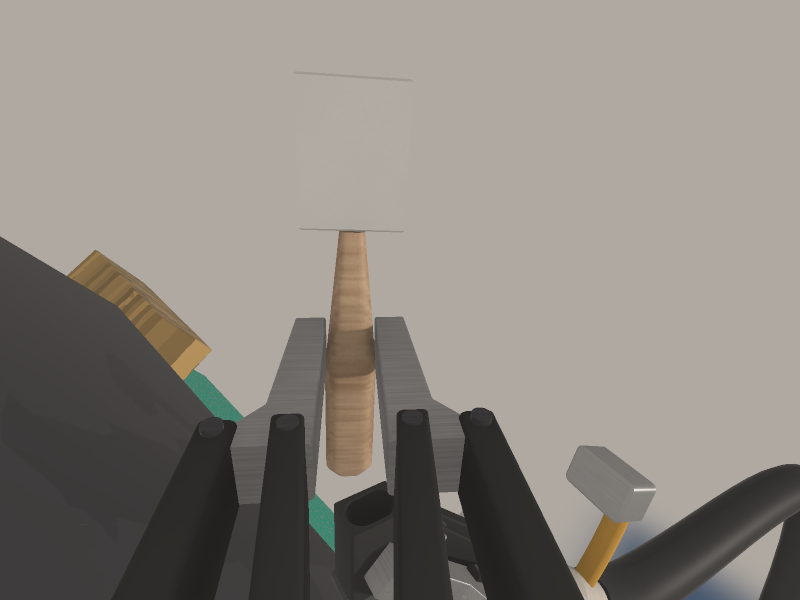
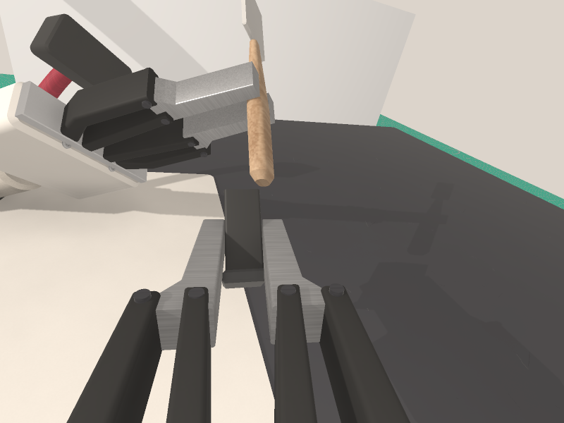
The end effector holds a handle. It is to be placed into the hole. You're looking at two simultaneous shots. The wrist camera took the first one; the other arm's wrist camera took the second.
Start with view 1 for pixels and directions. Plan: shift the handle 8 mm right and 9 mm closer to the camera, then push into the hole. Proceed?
No. Roll the handle 26° counterclockwise, as seen from its back end. Then make that move, and slide it straight in.
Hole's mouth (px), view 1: (370, 506)
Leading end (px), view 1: (349, 469)
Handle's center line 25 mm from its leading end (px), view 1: (349, 415)
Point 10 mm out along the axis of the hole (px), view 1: (370, 486)
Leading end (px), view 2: (262, 182)
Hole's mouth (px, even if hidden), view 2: (241, 198)
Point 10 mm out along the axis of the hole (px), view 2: (240, 179)
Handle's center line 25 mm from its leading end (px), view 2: (260, 139)
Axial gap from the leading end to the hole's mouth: 9 mm
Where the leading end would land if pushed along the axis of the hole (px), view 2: (263, 200)
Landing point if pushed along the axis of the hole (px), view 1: (349, 488)
